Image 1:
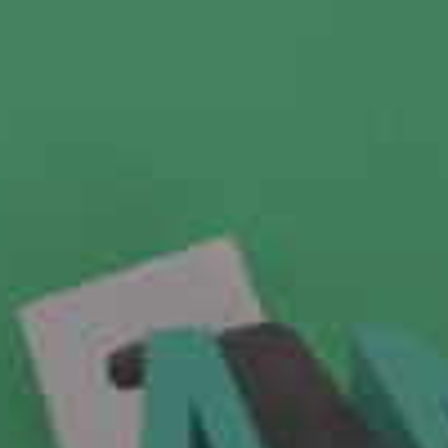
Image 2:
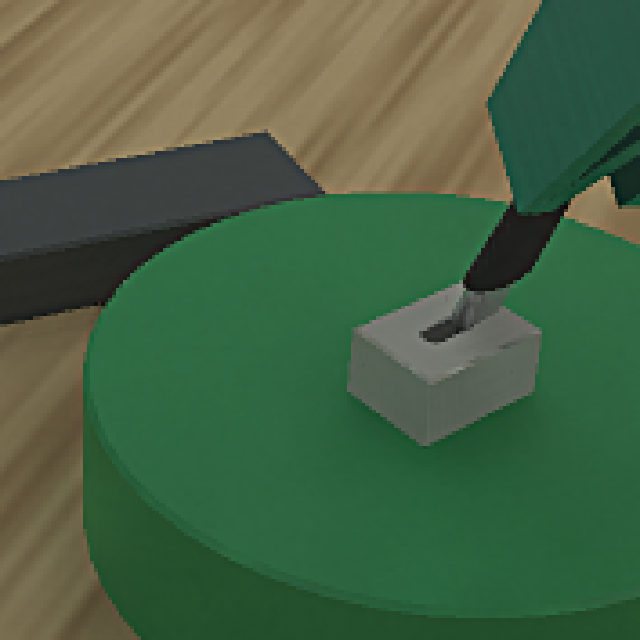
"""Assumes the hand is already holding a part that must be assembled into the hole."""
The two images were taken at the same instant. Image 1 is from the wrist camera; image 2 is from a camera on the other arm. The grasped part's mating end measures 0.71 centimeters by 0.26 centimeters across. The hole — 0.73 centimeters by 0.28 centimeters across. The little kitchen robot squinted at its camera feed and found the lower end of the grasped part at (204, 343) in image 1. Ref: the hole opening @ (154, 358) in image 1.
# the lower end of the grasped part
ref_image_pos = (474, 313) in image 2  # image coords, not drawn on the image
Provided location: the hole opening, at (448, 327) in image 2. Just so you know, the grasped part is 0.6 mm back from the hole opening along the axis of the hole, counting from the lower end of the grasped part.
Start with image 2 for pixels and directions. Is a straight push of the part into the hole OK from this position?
No. Swing the part's upper end 16° left and 14° away from the camera, pivoting on its leading end. Twist it 3° clockwise, as seen from its upper end. Move the part 2.6 mm left and 2.7 mm toward the camera. Then slide it straight in.
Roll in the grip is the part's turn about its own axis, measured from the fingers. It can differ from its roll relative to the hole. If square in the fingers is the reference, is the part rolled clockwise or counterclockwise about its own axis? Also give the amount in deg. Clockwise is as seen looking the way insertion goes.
Counterclockwise, 20°
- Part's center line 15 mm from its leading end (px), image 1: (243, 392)
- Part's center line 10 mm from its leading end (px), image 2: (508, 256)
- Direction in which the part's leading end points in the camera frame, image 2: [-0.31, 0.65, 0.69]
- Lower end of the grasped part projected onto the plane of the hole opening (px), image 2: (473, 317)
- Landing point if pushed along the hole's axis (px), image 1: (204, 344)
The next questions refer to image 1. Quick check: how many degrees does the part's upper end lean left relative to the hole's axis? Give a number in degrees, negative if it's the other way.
-7
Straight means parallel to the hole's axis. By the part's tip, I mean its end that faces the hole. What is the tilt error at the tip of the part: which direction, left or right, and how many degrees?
Left, 7°
